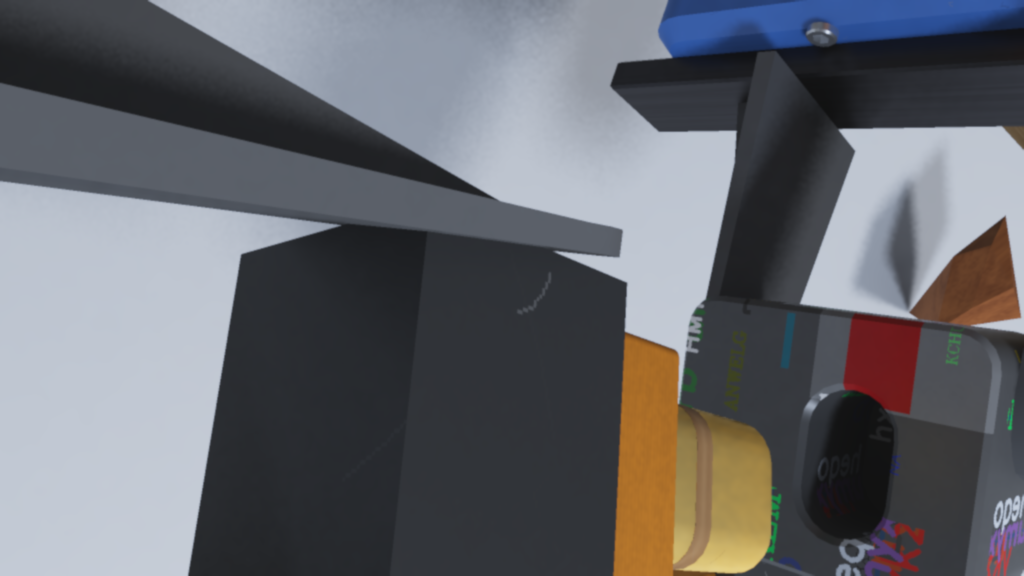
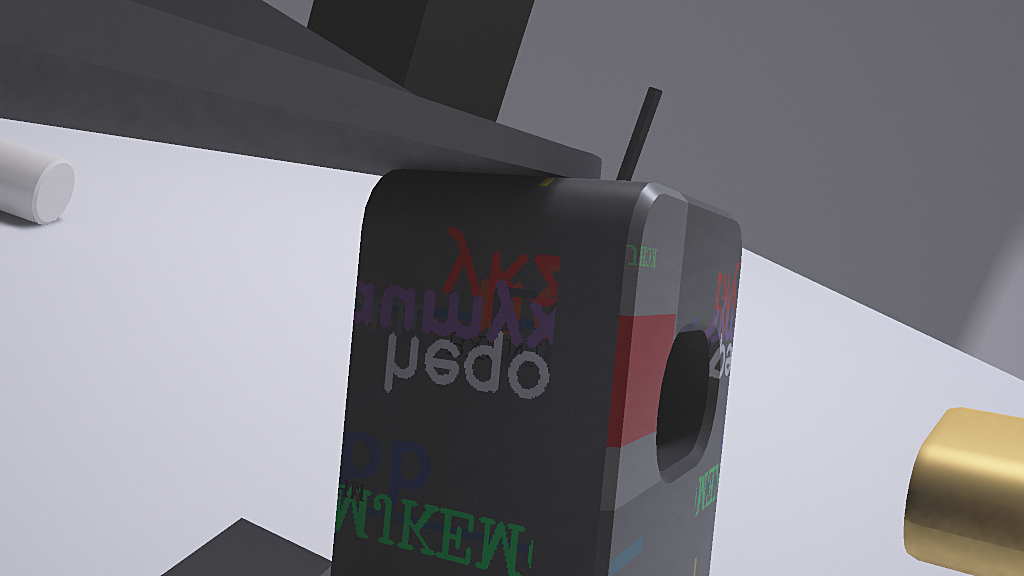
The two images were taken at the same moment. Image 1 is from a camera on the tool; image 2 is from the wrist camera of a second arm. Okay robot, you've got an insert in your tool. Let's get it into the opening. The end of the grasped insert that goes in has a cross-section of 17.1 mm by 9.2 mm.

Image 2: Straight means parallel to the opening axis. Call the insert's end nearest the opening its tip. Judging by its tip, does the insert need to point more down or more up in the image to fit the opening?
down
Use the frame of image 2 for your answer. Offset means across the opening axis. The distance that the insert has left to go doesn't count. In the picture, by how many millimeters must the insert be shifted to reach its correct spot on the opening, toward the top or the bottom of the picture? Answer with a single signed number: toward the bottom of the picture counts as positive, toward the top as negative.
-3.3 mm
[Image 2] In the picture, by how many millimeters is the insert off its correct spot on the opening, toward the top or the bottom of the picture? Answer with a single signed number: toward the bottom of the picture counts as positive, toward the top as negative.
+3.3 mm
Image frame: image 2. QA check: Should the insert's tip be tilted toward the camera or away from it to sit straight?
The tip should be tilted 10° toward the camera.
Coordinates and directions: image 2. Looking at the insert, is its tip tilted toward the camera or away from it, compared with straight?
away
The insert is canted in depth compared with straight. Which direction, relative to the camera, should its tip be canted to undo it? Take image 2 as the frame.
Toward the camera
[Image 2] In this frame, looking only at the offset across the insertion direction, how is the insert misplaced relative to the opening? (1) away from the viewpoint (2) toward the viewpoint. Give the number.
1
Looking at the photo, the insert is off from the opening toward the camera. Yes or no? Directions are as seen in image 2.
No
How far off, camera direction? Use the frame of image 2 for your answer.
3.7 mm too far from the camera.
